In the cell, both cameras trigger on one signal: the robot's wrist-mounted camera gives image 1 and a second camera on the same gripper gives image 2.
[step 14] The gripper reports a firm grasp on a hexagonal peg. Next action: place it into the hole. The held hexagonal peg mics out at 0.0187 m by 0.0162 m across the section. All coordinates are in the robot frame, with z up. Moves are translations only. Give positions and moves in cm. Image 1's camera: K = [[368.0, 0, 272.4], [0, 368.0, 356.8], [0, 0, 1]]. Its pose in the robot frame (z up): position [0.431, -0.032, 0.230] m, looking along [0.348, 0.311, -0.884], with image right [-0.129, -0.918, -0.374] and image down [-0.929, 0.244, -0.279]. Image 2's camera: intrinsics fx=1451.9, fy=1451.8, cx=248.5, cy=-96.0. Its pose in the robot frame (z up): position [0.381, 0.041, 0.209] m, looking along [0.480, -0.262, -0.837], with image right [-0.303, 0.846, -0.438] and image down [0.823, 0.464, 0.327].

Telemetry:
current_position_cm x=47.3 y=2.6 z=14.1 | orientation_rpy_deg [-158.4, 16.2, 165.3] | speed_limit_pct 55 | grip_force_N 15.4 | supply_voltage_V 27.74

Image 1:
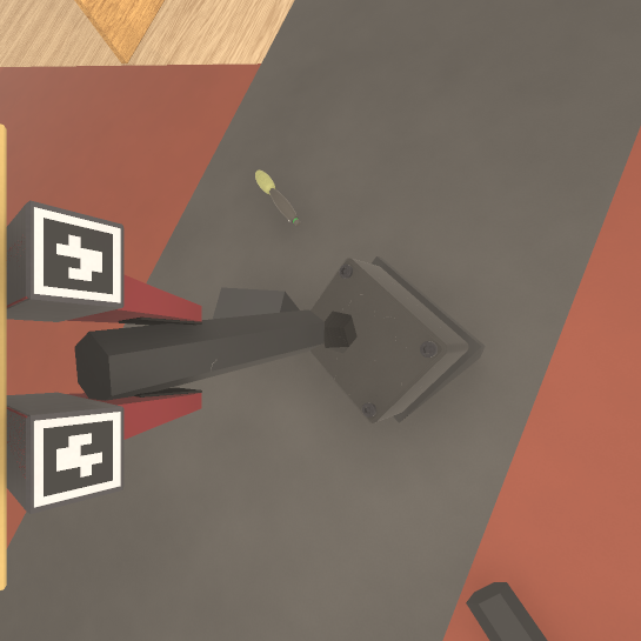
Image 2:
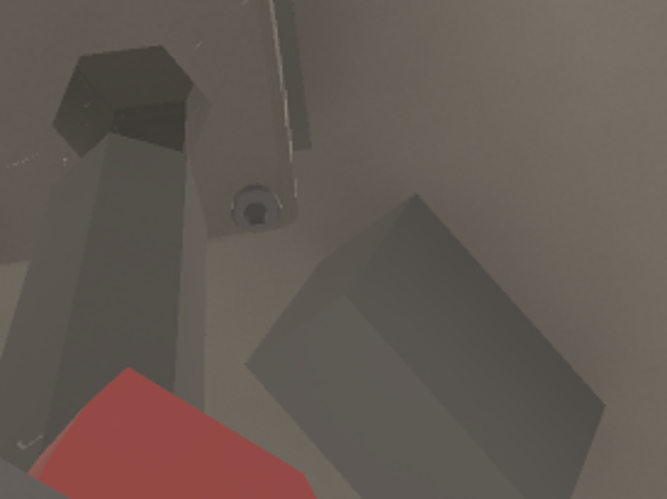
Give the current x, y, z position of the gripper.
x=47.3 y=2.6 z=14.1
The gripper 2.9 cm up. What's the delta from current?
x=0.0 y=0.0 z=2.9
